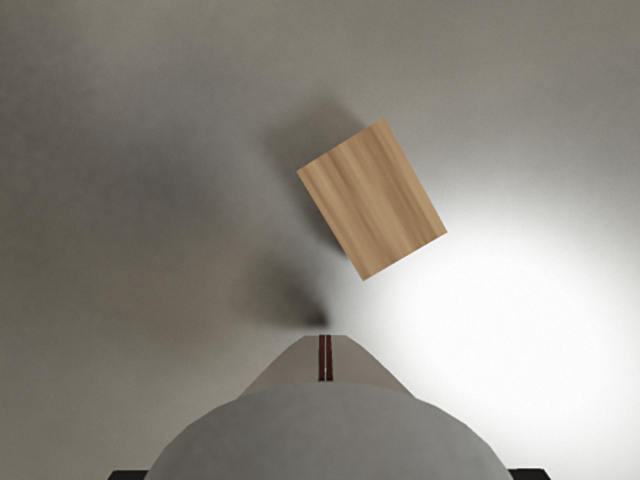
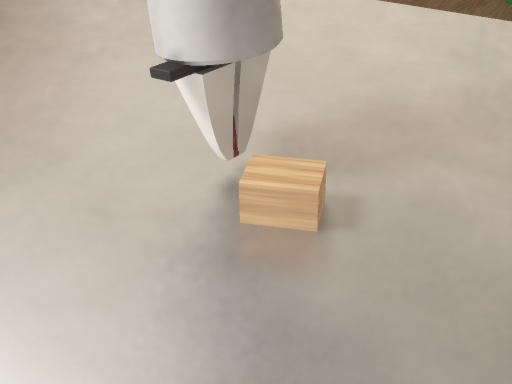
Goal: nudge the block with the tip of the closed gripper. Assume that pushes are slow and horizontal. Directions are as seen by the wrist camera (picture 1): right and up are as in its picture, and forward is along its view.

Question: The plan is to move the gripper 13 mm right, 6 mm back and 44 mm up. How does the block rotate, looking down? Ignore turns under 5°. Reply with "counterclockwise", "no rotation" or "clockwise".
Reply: counterclockwise

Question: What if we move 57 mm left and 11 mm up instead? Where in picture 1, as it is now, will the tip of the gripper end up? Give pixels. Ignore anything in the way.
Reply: (185, 313)

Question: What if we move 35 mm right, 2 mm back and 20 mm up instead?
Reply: (413, 292)
